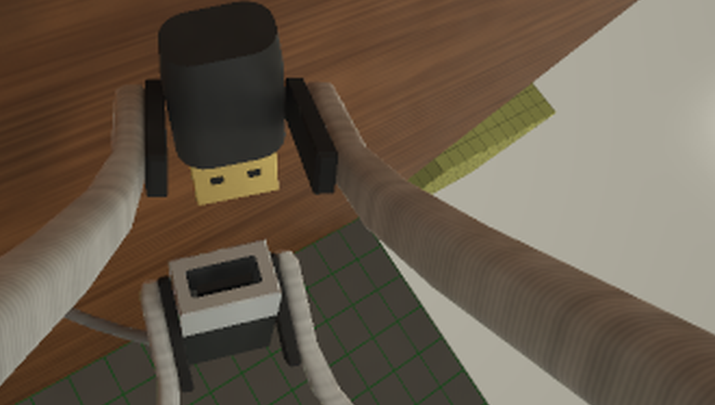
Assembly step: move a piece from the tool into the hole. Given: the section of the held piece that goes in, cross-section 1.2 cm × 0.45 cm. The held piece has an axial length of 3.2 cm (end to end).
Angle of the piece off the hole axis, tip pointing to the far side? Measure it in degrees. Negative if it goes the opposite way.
-8
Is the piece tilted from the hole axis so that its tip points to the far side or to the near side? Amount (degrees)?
8° to the near side
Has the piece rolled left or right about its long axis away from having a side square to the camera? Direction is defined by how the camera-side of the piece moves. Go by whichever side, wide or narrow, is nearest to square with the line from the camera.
Right
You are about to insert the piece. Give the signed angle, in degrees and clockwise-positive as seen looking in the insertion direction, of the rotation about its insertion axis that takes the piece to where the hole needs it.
-3°
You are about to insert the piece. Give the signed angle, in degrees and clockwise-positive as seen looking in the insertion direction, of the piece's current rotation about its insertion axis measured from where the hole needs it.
+3°
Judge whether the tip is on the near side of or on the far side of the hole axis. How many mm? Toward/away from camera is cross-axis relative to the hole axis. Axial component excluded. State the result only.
5.6 mm to the far side
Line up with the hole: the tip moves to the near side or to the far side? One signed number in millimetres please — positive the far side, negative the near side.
-5.6
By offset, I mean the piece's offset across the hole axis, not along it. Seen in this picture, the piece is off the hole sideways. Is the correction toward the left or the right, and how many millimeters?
Toward the left, 1.3 mm
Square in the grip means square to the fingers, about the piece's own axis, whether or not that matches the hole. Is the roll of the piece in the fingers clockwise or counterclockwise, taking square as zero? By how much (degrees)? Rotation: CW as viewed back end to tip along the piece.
7° counterclockwise
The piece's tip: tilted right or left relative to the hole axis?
Right
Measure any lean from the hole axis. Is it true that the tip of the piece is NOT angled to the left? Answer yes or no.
yes
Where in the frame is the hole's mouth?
(223, 276)
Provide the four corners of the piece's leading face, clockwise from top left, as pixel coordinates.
(192, 181), (271, 165), (278, 190), (197, 206)
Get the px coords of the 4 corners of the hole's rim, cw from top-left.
(184, 270), (255, 254), (263, 282), (191, 299)
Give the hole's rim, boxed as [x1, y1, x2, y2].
[184, 254, 263, 299]
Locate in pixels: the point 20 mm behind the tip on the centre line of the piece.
(225, 100)
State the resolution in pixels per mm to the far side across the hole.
5.7
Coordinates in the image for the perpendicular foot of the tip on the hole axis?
(224, 221)
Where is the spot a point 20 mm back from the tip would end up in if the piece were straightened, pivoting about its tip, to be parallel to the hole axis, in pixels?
(238, 118)
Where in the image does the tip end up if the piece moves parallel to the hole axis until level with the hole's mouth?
(232, 245)
